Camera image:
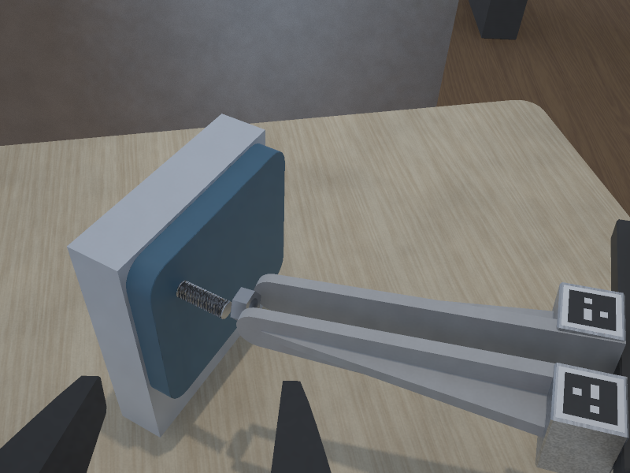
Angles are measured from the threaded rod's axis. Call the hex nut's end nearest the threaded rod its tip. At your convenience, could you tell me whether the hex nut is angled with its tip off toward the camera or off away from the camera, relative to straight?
Away
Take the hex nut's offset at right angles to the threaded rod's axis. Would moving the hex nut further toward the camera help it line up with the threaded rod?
Yes
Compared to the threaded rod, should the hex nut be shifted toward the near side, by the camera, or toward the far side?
Toward the near side, 2 mm.
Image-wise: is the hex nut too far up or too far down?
Too far up
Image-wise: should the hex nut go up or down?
Down
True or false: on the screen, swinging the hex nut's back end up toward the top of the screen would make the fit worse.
True
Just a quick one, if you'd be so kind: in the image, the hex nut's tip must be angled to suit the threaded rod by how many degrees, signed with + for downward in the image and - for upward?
-8.2°
